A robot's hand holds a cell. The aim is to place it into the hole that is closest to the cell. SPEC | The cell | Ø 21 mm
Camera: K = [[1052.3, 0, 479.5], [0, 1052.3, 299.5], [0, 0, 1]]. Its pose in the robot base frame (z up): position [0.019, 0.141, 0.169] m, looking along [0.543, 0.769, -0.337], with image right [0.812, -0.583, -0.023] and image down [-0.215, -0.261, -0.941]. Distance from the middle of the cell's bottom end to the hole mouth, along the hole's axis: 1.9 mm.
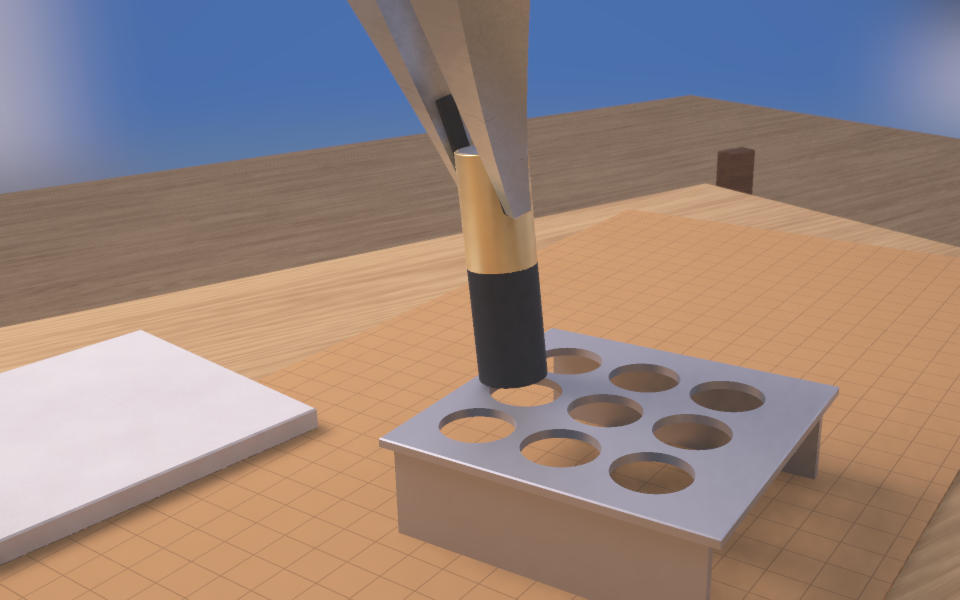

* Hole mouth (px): [525, 390]
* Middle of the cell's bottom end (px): [513, 376]
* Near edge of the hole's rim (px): [526, 406]
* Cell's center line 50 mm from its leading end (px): [497, 216]
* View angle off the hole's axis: 65°
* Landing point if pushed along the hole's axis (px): [513, 382]
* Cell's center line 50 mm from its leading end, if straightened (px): [511, 217]
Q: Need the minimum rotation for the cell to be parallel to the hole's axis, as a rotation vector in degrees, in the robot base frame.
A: [5, 2, 0]
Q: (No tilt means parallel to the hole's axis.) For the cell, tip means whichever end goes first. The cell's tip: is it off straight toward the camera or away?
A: Toward, by 3°.
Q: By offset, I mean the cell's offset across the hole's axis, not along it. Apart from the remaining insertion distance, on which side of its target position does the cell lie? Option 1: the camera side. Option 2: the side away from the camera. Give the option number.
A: 2
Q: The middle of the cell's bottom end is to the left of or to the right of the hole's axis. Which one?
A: Left
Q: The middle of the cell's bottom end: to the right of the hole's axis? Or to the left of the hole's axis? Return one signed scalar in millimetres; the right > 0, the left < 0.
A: -4
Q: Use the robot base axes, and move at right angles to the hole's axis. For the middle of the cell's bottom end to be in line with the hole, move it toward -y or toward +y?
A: -y
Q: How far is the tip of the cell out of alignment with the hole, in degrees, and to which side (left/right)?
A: 5 degrees, right
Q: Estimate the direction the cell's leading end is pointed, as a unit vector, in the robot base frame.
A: [0.04, -0.09, -1.00]
